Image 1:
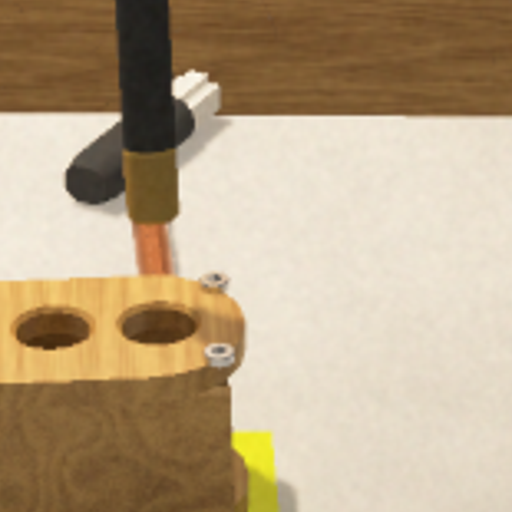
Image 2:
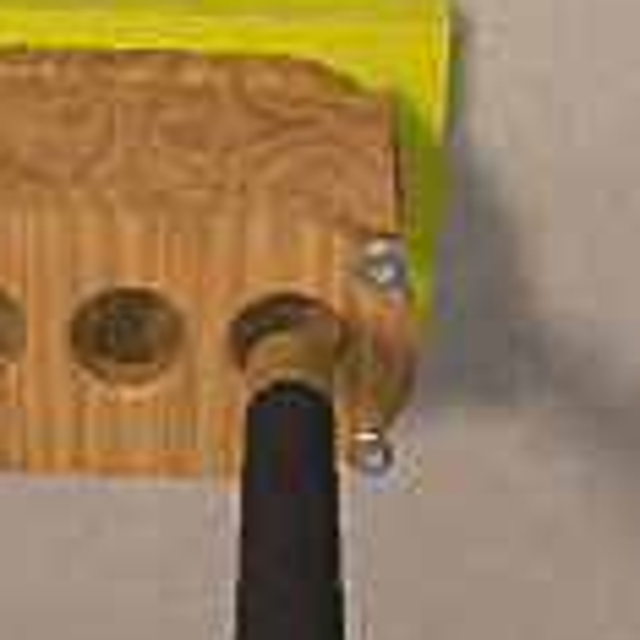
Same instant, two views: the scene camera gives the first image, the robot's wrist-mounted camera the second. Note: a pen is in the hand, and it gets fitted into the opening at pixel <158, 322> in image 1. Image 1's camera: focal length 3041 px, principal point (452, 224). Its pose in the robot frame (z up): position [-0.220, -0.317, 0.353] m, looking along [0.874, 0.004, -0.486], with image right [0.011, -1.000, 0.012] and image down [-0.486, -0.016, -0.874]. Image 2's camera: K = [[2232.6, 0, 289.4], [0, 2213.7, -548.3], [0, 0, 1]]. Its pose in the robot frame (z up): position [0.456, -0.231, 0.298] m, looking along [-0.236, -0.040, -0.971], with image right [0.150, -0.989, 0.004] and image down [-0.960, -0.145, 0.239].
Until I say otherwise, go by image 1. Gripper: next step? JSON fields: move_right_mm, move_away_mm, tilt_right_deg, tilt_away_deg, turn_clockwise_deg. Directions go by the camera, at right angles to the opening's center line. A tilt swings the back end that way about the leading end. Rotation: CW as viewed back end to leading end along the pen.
{"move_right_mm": 0.2, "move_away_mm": -9.7, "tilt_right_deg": 1, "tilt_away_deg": -14, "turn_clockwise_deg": 0}
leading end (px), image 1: (153, 219)
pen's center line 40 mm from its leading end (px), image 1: (142, 15)
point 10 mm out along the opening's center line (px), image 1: (156, 277)
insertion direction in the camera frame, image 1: [-0.01, 0.87, 0.49]
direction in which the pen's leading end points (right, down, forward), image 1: [0.03, 0.96, 0.27]
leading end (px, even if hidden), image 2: (289, 369)
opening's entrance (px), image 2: (288, 348)
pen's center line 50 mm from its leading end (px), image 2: (289, 586)
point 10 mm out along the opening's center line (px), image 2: (288, 400)
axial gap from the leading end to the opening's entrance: 17.3 mm
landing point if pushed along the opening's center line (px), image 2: (289, 281)
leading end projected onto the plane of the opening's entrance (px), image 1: (156, 297)

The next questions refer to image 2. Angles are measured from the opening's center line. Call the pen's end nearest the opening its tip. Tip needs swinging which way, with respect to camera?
Toward the camera.

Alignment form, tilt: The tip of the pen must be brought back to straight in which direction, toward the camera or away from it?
The tip must be brought back 14° toward the camera.
